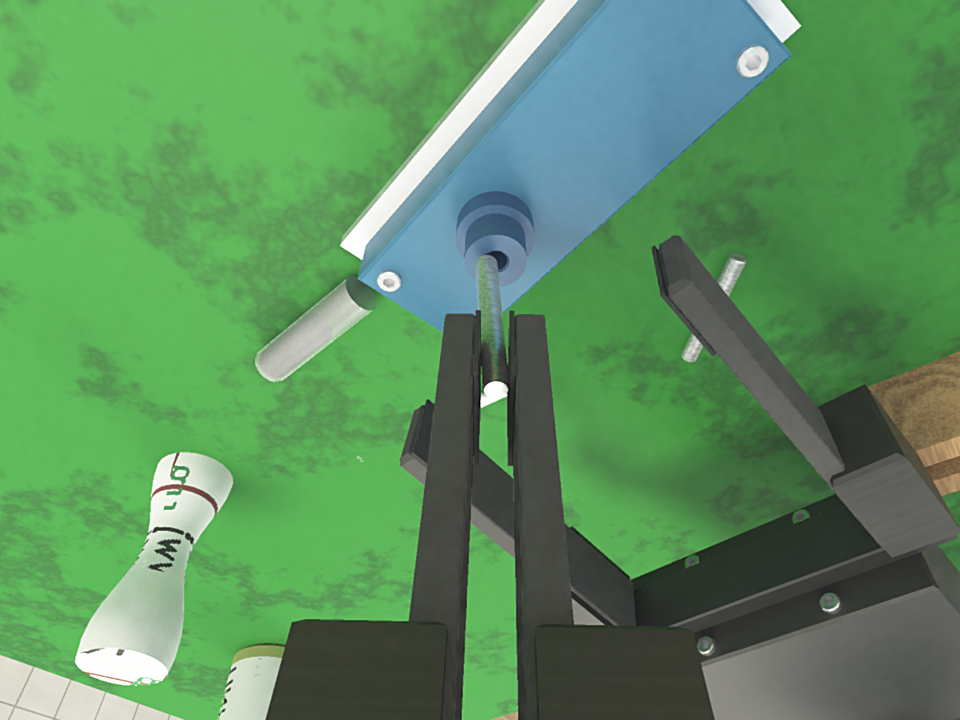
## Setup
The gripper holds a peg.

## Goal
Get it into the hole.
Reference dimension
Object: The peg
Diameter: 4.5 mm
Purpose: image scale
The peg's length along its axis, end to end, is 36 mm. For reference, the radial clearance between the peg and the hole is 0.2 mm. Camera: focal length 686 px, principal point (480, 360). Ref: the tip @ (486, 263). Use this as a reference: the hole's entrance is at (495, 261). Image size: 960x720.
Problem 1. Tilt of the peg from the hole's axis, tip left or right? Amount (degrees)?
2° left
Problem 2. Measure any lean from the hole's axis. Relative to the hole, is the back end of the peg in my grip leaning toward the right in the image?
Yes
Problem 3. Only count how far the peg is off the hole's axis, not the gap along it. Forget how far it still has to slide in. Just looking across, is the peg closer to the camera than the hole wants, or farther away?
closer
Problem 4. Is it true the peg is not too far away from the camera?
Yes
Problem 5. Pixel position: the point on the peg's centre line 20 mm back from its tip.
(491, 327)
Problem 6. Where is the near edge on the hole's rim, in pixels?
(495, 252)
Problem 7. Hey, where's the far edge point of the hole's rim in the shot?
(495, 271)
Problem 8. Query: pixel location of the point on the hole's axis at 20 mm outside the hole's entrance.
(497, 323)
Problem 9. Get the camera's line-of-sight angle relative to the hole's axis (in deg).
35
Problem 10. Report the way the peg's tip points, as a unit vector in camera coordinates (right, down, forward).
[-0.04, -0.68, 0.73]
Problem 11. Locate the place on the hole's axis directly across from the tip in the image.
(495, 267)
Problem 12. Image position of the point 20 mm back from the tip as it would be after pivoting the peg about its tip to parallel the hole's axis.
(486, 326)
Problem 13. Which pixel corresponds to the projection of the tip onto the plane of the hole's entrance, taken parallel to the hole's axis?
(486, 257)
